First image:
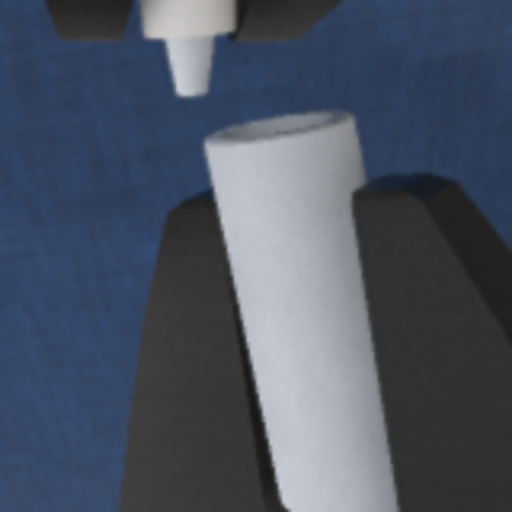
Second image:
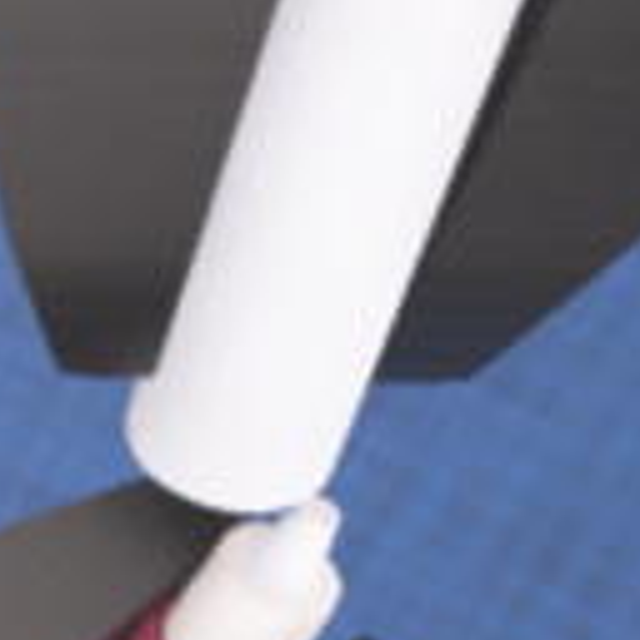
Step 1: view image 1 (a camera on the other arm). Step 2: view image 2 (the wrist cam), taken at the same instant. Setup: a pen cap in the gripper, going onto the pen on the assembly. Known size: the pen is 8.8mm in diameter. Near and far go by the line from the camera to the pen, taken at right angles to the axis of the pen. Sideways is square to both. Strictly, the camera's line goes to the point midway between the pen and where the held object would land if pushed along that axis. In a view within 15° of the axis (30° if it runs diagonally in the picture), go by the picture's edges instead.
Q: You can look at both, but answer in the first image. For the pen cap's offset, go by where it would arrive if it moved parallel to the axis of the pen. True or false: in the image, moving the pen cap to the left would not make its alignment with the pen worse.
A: True
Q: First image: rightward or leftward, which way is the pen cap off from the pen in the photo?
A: rightward
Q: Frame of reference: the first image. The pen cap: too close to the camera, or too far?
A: Too close
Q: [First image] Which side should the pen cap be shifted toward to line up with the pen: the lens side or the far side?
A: the far side
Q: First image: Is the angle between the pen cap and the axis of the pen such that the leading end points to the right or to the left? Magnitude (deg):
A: Left, 9°
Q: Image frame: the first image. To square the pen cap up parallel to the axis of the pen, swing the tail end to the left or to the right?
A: Left
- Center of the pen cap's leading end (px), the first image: (275, 125)
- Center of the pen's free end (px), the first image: (192, 92)
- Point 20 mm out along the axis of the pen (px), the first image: (203, 297)
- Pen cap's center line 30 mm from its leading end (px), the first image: (344, 449)
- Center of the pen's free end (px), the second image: (319, 510)
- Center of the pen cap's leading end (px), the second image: (227, 442)
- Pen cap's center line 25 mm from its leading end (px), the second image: (345, 85)
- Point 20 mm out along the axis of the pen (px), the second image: (486, 261)
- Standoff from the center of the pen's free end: 3.0 mm
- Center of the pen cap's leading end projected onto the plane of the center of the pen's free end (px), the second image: (207, 475)
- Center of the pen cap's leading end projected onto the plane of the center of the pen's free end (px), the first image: (274, 92)
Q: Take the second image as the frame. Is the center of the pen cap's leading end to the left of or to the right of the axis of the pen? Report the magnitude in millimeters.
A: Left, 6.8 mm
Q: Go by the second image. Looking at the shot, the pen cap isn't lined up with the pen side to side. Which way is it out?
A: Left
